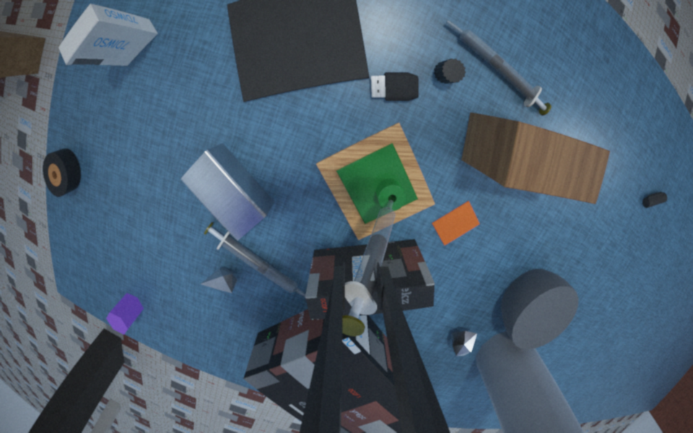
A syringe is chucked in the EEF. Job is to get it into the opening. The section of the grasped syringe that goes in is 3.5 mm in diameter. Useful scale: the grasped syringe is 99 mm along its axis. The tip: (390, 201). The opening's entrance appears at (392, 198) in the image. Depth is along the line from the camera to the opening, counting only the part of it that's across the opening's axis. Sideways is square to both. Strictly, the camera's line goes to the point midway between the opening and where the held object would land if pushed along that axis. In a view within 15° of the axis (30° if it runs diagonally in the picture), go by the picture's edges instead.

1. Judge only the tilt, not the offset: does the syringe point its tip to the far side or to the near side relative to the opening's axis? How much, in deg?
4° to the near side
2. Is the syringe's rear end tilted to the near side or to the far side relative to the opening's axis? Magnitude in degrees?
4° to the far side
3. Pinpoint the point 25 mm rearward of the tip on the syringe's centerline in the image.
(384, 223)
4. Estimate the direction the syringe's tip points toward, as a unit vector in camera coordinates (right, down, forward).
[0.28, -0.54, 0.80]
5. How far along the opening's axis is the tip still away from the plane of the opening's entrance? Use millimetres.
3 mm
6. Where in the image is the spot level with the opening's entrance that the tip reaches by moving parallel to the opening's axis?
(390, 200)
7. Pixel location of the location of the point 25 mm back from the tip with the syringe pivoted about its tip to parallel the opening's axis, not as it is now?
(397, 216)
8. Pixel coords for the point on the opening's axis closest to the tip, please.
(392, 200)
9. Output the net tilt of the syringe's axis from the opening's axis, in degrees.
20
